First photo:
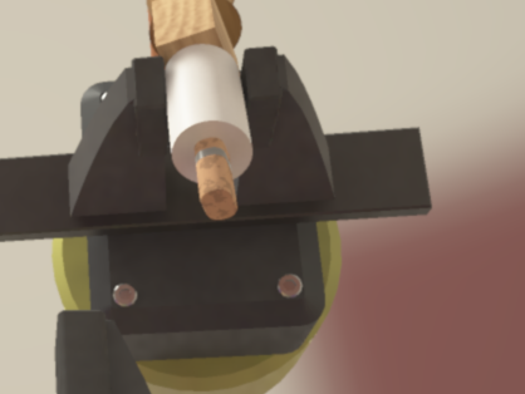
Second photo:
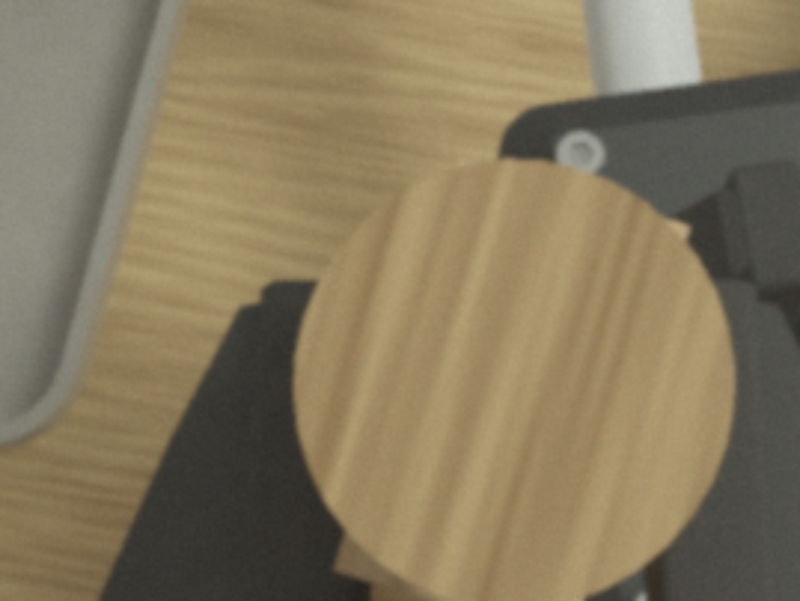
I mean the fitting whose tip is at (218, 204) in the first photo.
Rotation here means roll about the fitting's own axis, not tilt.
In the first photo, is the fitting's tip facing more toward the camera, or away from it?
toward
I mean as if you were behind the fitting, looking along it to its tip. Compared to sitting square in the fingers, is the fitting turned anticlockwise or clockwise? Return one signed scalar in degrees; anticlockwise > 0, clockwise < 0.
-17
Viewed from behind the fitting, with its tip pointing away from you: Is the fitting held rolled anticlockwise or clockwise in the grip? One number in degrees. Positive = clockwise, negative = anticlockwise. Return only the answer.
17
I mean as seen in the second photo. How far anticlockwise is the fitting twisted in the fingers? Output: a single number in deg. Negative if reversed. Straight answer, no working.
-17
